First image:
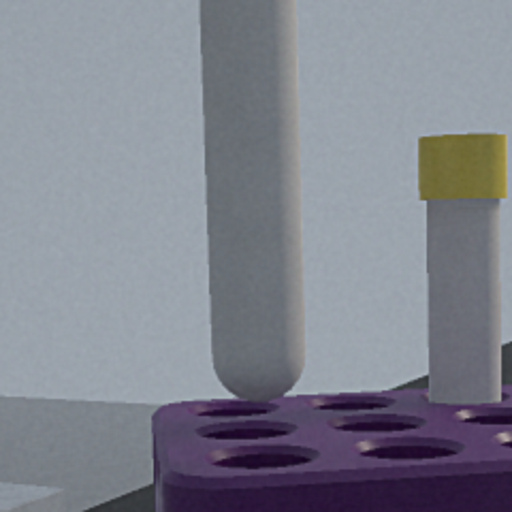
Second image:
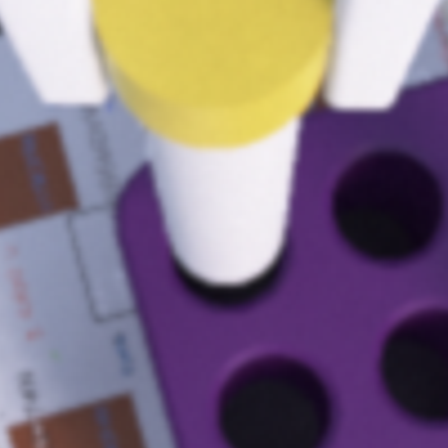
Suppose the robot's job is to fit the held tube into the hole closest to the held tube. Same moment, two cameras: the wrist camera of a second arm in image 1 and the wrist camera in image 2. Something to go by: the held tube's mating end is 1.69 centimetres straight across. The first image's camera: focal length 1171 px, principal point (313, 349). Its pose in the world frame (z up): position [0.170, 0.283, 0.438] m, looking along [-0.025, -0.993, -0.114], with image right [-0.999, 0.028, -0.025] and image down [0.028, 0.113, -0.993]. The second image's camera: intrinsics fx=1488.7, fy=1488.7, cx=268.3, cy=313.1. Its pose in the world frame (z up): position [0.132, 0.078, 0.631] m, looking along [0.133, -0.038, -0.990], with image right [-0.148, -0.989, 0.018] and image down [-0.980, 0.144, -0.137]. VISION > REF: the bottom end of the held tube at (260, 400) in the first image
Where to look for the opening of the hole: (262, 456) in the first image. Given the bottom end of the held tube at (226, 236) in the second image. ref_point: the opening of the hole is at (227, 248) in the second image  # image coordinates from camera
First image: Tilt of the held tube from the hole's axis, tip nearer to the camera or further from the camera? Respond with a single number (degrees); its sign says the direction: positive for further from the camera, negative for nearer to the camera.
0
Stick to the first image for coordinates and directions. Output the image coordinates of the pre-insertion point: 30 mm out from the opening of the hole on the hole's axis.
(256, 290)
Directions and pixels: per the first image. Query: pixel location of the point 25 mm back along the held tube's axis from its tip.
(256, 261)
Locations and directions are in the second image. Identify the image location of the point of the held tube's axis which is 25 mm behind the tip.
(224, 202)
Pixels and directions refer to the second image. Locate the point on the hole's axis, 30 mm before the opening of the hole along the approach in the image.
(225, 210)
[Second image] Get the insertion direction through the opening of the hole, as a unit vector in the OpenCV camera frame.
[-0.02, 0.14, 0.99]
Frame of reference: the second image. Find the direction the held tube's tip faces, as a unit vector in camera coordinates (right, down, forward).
[-0.02, 0.14, 0.99]
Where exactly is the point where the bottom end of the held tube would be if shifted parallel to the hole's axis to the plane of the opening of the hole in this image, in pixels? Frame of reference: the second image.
(227, 248)
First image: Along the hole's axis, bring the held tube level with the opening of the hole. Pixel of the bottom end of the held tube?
(262, 456)
